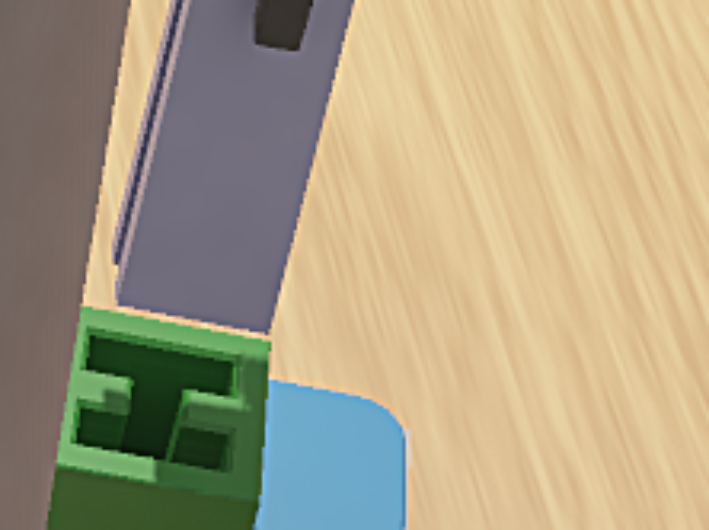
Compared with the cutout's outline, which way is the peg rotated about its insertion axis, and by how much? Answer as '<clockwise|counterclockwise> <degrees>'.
counterclockwise 2.6
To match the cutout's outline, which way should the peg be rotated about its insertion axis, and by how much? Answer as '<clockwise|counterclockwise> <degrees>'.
clockwise 2.6
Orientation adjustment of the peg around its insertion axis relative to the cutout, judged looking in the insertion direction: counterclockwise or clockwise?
clockwise
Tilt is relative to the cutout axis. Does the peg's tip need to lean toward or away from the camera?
It needs to lean away from the camera.
